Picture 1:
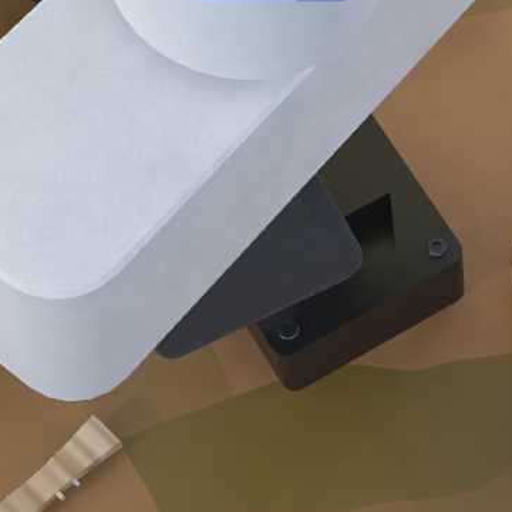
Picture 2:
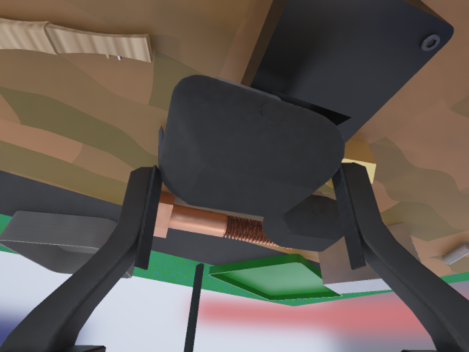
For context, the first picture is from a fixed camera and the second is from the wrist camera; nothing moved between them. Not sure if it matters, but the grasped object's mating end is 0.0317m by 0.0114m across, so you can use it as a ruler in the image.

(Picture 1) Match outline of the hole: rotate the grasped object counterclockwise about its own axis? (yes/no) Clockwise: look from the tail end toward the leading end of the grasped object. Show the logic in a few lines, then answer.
Across its leading end, its midline runs from (191, 316) to (277, 275)
Matched to the hole, that would run from (192, 317) to (276, 274)
So it's rolled about 2° clockwise
=> yes

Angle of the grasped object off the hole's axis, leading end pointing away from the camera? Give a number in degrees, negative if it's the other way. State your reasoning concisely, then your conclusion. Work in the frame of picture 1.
If it were straight, the grasped object would be seen about 25° from end-on
It's seen about 23° from end-on
Its tail end leans 25 - 23 = 2° toward the camera, so its leading end points away from the camera
=> +2

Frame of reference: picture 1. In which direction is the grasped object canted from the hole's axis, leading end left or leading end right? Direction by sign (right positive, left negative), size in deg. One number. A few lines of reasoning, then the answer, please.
Leading end at (234, 295)
10 mm back along its center line: (233, 278)
If it were straight, that would be at (229, 278)
The difference has a component of 3.8 px right
At about 4.37 px/mm, that's 3.8 / 4.37 = 0.9 mm
Its tail end leans asin(0.9 / 10) = 5° that way, so its leading end points left
=> -5

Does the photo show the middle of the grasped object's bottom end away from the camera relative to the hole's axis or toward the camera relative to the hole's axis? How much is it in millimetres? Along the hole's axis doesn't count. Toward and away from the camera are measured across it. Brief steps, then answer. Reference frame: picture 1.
Picture 1: leading end at (234, 295), hole at (339, 249)
Picture 2: leading end at (244, 95), hole at (303, 117)
Let g be the gap along the axis, d the offset away from picture 1's camera, and s the offset to the right in picture 1
s ≈ -26.7 mm
In picture 1 it looks -6.3 mm out along the axis: 0.44 g + 0.9 d + 0.06 s = -6.3
In picture 2 it looks -13.6 mm out along the axis: 0.65 g - 0.42 d + 0.64 s = -13.6
Solving: g = 1.5 mm, d = -6.0 mm
=> toward, 6.0 mm
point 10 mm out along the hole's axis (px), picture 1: (336, 231)
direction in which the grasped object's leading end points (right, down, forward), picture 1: [-0.13, 0.44, 0.89]
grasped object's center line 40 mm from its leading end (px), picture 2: (246, 186)
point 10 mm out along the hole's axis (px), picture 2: (307, 134)
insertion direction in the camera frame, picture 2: [0.05, -0.79, 0.61]
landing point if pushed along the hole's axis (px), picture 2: (244, 93)
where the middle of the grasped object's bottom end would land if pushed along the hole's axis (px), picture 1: (235, 298)

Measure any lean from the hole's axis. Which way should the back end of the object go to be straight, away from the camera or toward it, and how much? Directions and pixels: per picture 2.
Toward the camera, 5 degrees.

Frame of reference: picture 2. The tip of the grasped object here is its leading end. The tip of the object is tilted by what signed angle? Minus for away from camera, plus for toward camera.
+5°
